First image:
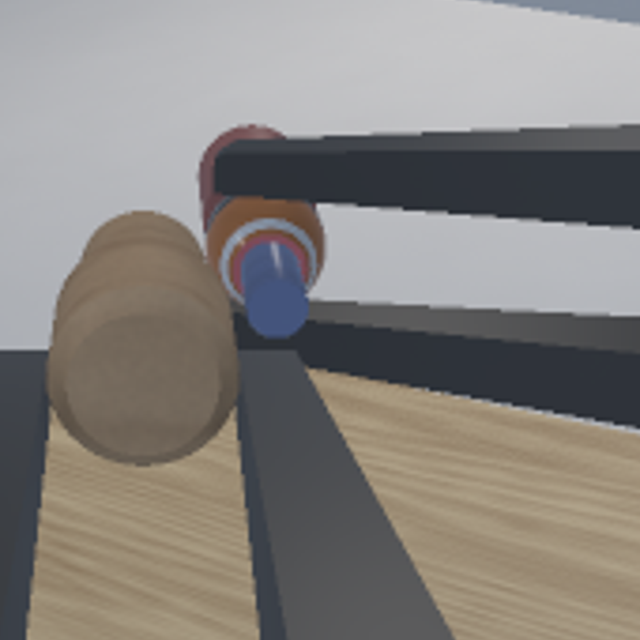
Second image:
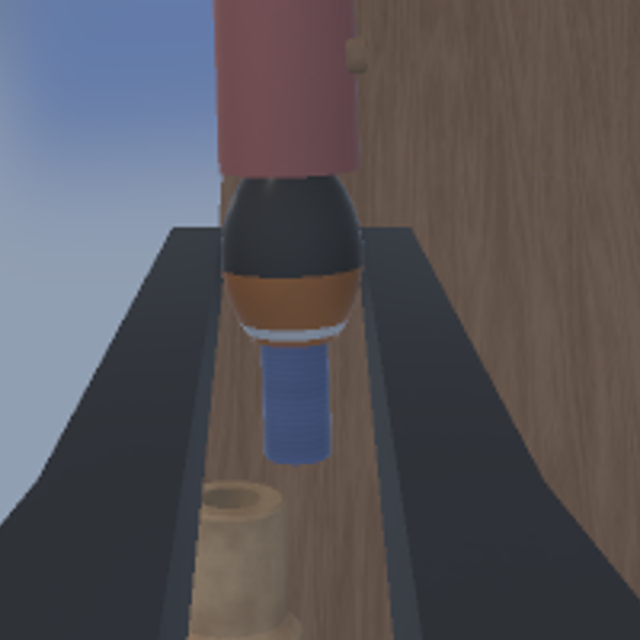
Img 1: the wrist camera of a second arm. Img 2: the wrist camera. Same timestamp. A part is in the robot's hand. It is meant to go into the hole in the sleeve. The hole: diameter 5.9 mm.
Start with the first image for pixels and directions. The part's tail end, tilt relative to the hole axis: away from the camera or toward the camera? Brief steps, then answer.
Tip at [277, 309]
30 mm back along its center line: [256, 203]
If it were straight, that would be at [256, 212]
The difference has a component of 9.1 px toward the camera
At about 9.11 px/mm, that's 9.1 / 9.11 = 1.0 mm
Its tail end leans asin(1.0 / 30) = 2° that way, so its tip points away from the camera
=> toward
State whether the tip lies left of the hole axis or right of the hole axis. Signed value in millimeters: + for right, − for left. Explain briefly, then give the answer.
Tip at [277, 309], hole at [143, 270]
Gap along the axis ≈ 7.7 mm
Pushed straight in, it lands at [284, 340]
Its miss has a component of 132.5 px right
Scale that way ≈ 11.96 px/mm
Offset = 132.5 / 11.96 = 11.1 mm
=> 11.1
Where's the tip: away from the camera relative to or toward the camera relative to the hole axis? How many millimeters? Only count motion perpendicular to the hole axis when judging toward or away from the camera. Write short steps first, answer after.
The first image: tip at [277, 309], hole at [143, 270]
The second image: tip at [298, 455], hole at [229, 497]
Let g be the gap along the axis, d the offset away from the first image's camera, and s the offset to the right in the first image
s ≈ 11.1 mm
In the first image it looks -3.5 mm out along the axis: 0.32 g - 0.94 d + 0.12 s = -3.5
In the second image it looks 3.4 mm out along the axis: 0.95 g - 0.05 d - 0.31 s = 3.4
Solving: g = 7.6 mm, d = 7.7 mm
=> 7.7 mm away
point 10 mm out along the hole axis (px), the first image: [143, 234]
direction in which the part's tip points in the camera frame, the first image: [0.00, 0.33, -0.94]
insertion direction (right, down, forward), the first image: [0.00, 0.30, -0.96]
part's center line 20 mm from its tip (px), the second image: [290, 218]
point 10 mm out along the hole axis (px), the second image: [229, 391]
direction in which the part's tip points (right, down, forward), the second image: [0.03, 1.00, 0.06]
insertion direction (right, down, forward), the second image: [0.00, 1.00, 0.06]
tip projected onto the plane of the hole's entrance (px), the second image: [297, 544]
